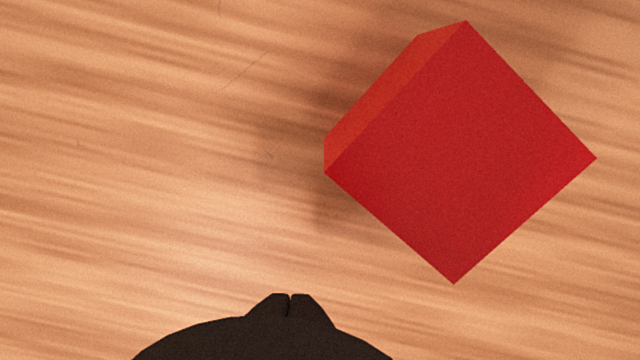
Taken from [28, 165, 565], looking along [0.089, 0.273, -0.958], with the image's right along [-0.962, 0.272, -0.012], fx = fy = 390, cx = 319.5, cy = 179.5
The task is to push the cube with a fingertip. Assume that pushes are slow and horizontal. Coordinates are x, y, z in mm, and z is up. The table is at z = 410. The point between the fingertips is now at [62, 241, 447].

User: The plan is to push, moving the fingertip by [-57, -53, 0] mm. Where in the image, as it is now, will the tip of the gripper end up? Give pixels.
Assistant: [419, 117]

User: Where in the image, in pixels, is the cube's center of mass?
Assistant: [433, 146]

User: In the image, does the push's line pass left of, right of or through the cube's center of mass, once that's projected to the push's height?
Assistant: Left of it

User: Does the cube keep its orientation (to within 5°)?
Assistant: No

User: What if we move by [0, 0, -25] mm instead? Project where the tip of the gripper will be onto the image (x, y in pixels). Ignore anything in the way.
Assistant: [295, 272]
